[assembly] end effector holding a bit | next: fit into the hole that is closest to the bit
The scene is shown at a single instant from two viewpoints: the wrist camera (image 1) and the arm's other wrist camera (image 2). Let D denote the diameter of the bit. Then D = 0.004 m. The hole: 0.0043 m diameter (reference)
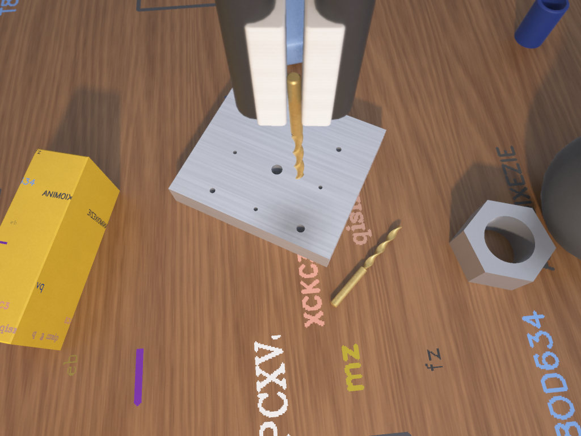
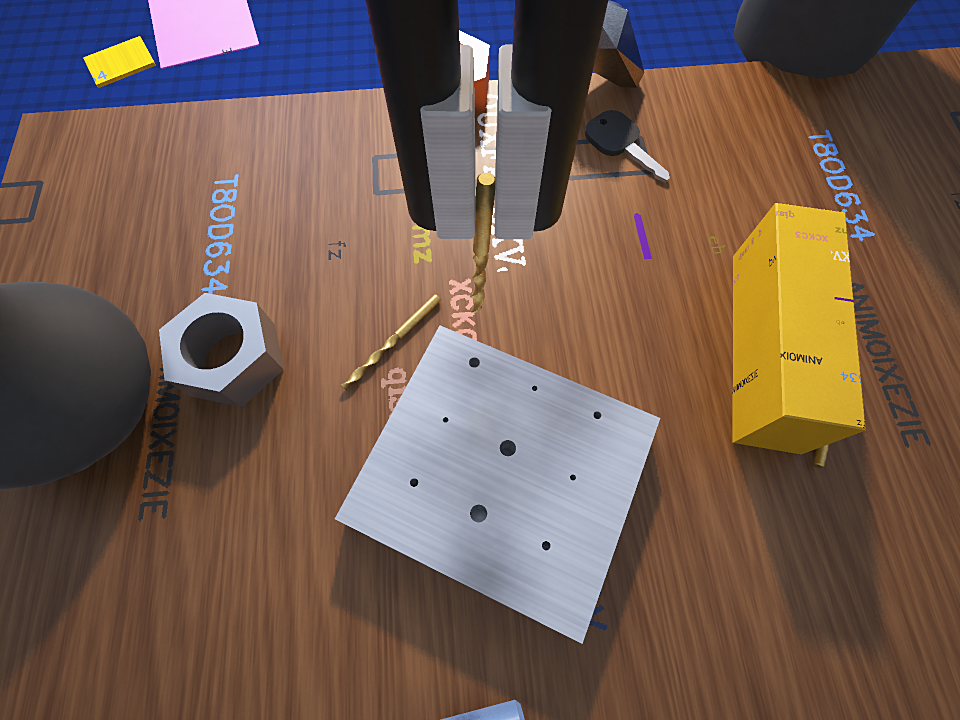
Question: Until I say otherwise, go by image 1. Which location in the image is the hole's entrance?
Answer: (300, 228)

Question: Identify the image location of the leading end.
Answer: (299, 176)

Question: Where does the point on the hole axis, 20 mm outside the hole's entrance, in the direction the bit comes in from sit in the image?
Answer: (301, 213)

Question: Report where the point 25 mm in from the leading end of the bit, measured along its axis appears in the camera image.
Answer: (297, 141)

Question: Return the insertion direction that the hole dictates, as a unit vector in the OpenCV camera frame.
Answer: [0.00, 0.37, 0.93]

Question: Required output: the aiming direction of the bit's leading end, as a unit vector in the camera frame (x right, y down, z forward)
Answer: [0.05, 0.37, 0.93]

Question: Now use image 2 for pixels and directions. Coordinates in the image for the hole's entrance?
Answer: (474, 362)

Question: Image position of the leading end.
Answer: (476, 309)

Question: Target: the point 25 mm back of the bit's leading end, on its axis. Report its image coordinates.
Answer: (479, 264)

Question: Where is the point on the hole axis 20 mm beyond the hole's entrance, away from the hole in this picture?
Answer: (473, 341)

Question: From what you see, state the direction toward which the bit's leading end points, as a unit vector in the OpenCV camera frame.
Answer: [-0.04, 0.38, 0.93]

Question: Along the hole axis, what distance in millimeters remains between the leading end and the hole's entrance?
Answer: 51 mm

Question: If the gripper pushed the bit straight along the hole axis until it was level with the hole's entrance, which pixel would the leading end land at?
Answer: (477, 369)

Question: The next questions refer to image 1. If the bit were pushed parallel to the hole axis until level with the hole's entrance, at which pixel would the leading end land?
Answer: (297, 222)

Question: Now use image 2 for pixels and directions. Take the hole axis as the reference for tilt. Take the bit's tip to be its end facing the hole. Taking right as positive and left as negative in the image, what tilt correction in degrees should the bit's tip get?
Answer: 3°

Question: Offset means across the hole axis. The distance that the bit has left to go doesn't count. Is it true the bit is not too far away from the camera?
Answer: Yes

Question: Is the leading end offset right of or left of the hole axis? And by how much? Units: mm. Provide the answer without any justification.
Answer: 1 mm right

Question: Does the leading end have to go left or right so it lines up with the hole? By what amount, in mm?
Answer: 1 mm left

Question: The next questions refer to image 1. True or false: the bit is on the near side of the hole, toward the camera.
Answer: False
